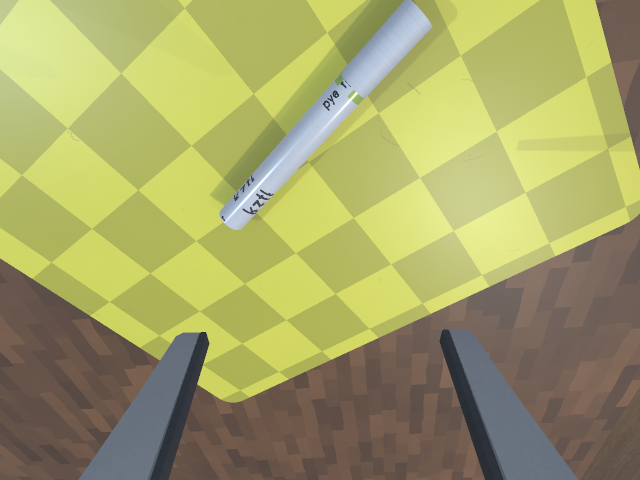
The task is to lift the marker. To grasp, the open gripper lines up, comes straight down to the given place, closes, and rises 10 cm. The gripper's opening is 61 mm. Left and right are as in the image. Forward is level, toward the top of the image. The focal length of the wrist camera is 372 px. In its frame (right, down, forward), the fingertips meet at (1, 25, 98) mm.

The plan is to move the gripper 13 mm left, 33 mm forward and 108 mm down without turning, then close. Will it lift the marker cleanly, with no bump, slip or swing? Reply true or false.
false
